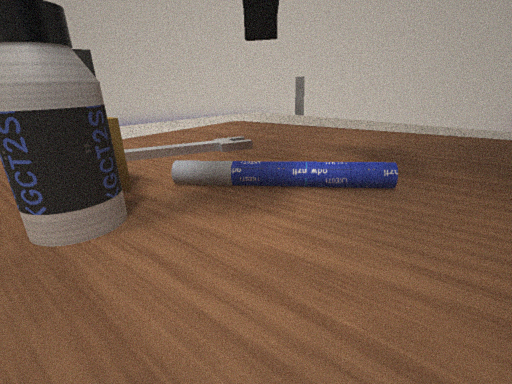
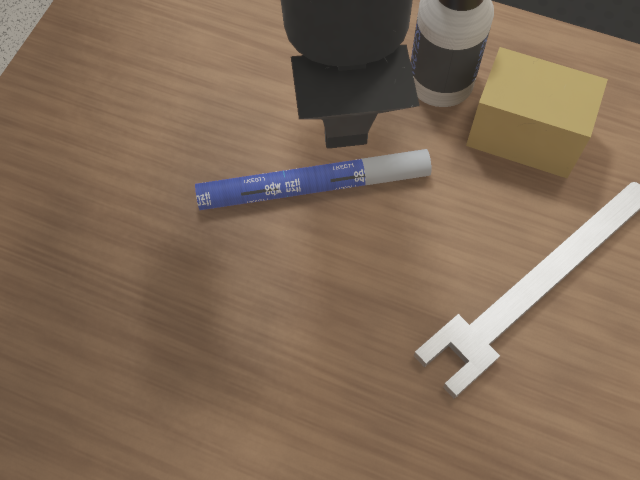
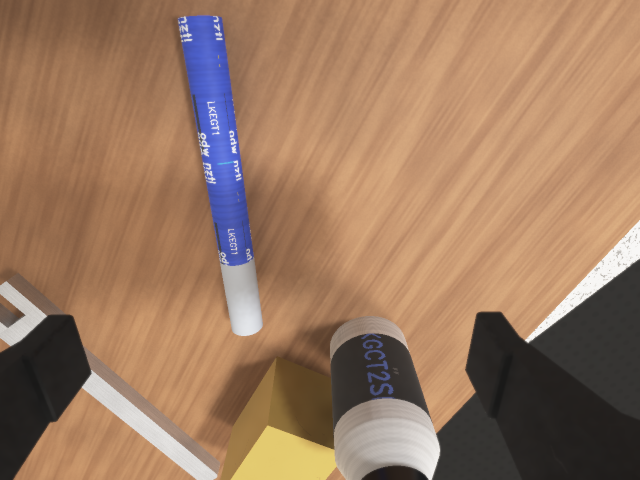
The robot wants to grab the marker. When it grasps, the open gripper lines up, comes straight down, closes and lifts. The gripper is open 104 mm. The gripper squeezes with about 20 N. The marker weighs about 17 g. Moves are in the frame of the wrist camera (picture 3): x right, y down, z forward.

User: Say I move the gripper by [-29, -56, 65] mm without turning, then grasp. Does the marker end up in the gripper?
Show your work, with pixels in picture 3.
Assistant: Open fingertips: [107, 176] and [345, 175]
Their height above the table: 7 mm
Way in: clear.
The fingers overlap it by 9 mm from their tips.
Width at the pads: 16 mm
Once gripped, the pads press on it head-on.
Weight: about 17 g
Center of mass: [227, 198], 10 mm horizontally from the middle of where it's gripped
The pads can hold that.
Answer: Yes.

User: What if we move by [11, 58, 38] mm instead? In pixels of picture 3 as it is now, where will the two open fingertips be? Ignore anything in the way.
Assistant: [177, 474] and [459, 472]

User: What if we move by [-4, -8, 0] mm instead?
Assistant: [70, 316] and [455, 313]
